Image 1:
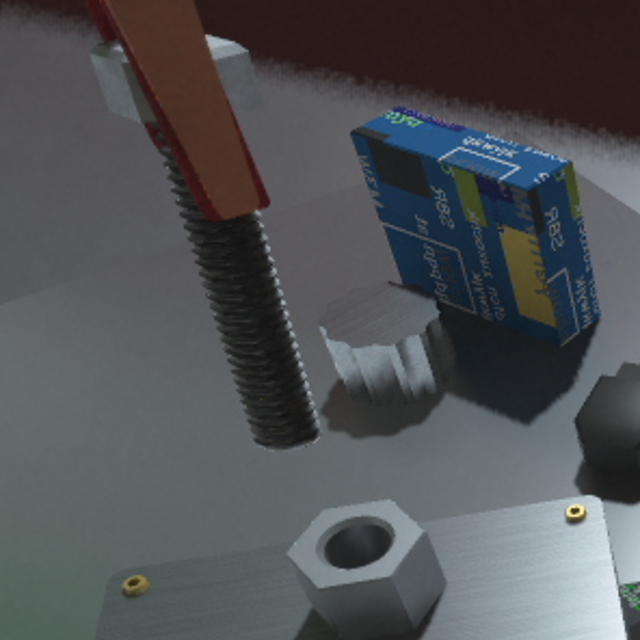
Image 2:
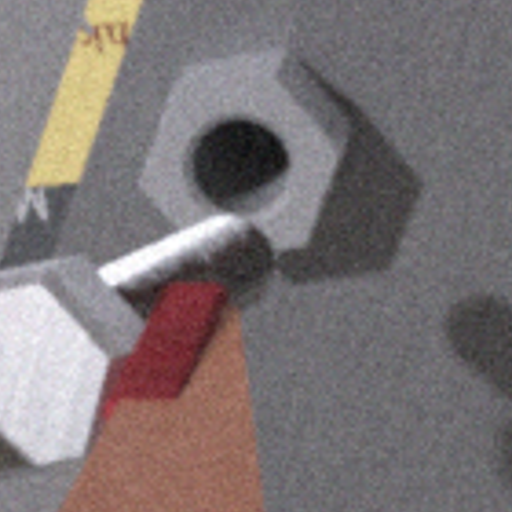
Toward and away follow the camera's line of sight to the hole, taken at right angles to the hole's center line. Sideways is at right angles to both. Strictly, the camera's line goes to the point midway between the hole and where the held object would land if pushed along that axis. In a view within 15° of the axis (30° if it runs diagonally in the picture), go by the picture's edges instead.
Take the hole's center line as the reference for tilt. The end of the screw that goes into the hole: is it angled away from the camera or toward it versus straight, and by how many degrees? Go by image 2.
Away from the camera, 4.0°
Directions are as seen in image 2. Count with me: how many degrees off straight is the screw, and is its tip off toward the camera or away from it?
4.0 degrees, away from the camera.
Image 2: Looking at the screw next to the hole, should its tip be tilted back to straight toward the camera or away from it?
Its tip should be tilted back toward the camera.
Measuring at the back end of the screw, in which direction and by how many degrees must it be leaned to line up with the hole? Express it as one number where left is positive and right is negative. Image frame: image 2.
-12.9°
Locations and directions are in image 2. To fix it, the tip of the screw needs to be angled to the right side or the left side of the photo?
It needs to be angled to the left side.
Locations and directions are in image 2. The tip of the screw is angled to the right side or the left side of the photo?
It is angled to the right side.
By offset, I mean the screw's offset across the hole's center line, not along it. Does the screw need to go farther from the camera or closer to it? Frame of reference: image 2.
Closer to the camera, by 1.4 mm.
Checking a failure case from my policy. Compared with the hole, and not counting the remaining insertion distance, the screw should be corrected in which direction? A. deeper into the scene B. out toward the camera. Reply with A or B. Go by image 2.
B
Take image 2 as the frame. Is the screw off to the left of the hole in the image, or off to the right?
It's off to the right.
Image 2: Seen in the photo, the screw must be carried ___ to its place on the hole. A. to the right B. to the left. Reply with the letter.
B
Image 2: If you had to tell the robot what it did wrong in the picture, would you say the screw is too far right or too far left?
I'd say it's too far right.
